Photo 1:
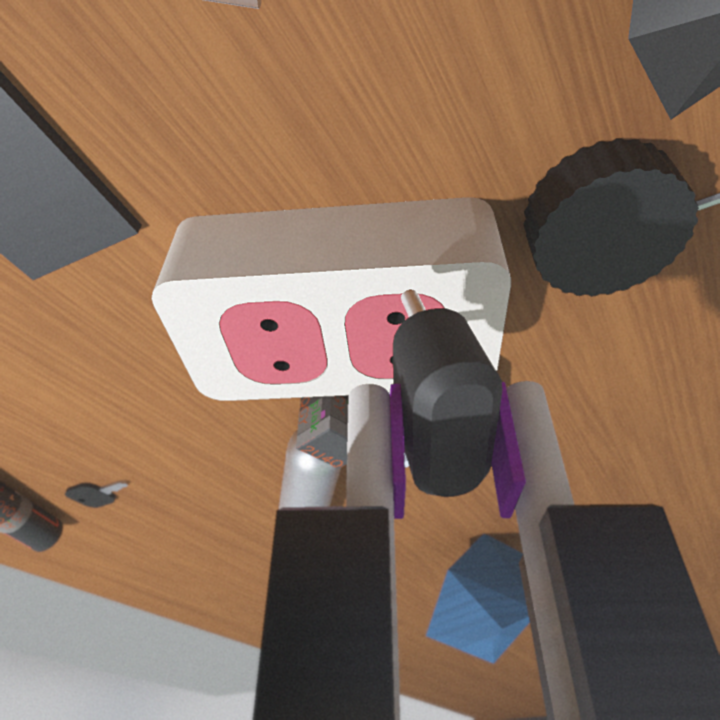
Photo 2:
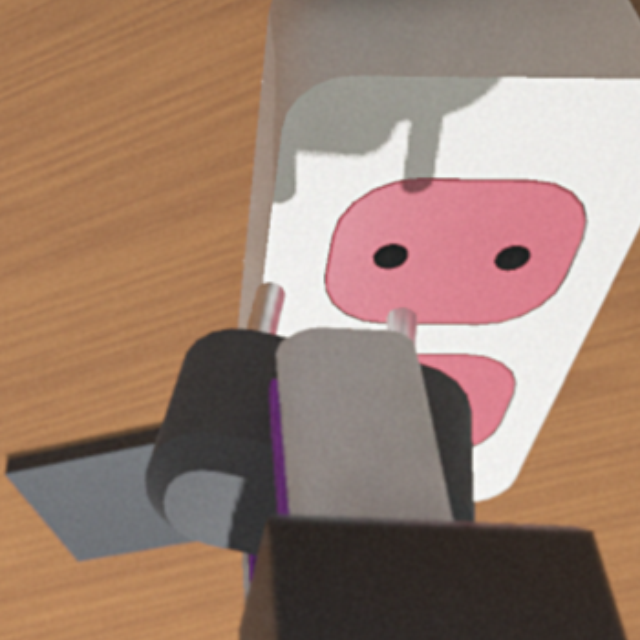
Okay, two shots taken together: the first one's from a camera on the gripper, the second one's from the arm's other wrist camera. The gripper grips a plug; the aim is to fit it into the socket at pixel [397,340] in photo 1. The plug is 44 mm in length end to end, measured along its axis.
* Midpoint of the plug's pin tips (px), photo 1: (409, 327)
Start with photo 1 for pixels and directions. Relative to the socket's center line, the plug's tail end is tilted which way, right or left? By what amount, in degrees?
Right, 11 degrees
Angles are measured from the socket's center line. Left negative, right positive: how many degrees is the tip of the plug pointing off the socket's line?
-11°
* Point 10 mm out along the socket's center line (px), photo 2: (463, 303)
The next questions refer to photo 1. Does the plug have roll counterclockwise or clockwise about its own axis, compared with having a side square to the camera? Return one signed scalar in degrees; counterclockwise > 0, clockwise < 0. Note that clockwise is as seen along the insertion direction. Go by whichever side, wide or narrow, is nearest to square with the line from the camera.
-19
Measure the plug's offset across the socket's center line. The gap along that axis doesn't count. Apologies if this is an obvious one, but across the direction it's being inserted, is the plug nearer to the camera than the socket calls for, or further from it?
nearer
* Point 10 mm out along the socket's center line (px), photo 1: (398, 364)
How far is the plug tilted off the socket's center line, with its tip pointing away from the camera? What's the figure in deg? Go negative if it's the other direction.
12
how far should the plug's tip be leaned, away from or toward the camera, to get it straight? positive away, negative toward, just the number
-12°
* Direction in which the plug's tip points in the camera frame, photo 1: [-0.16, -0.58, 0.80]
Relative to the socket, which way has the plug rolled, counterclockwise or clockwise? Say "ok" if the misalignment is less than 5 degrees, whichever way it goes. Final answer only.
ok
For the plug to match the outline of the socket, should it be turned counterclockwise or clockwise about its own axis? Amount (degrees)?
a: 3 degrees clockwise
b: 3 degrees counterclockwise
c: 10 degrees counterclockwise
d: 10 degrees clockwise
b
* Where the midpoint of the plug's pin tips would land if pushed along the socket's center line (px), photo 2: (326, 239)
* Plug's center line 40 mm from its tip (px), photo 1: (453, 431)
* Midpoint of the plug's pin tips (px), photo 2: (336, 305)
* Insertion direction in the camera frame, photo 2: [0.01, -0.76, 0.65]
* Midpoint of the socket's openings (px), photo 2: (451, 257)
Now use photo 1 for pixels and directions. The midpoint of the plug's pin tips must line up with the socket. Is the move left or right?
Left
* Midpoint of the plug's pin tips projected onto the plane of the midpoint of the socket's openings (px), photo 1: (406, 291)
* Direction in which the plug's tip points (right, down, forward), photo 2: [0.22, -0.61, 0.76]
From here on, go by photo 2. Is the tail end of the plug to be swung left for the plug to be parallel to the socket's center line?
No
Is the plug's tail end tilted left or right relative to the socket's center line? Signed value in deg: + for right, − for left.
-8
